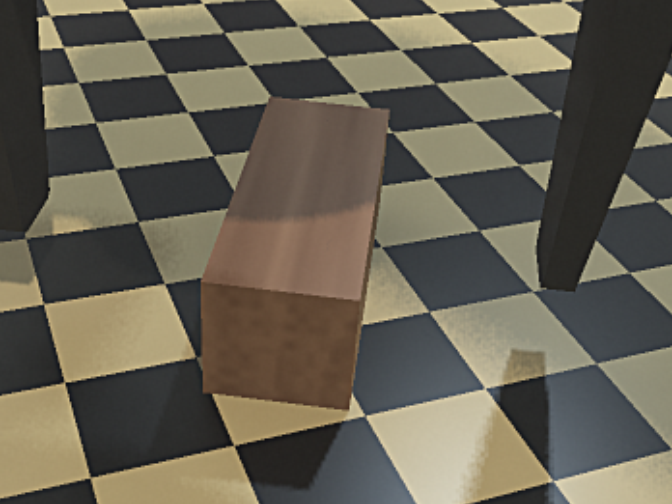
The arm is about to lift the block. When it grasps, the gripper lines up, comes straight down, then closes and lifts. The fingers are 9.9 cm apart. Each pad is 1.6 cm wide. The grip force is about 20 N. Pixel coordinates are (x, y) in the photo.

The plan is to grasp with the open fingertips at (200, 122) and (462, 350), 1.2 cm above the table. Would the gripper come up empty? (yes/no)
no
